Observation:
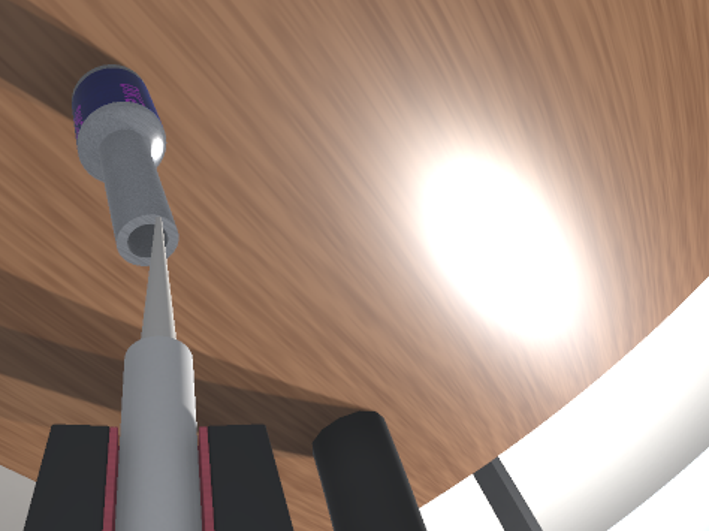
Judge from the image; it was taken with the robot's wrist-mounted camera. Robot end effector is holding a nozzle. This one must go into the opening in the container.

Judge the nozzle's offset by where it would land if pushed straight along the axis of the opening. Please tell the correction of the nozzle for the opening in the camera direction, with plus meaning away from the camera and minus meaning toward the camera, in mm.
+7 mm

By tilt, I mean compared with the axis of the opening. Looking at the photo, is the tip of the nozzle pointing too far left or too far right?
It's pointing too far right.

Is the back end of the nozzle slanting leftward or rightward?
It slants leftward.

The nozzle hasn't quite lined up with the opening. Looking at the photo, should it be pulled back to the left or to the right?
It should be pulled back to the left.

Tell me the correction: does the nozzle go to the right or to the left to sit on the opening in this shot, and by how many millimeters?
To the left, 4 millimeters

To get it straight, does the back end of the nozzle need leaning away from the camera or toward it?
Away from the camera

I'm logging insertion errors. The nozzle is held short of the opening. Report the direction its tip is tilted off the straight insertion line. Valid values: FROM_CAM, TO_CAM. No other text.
FROM_CAM
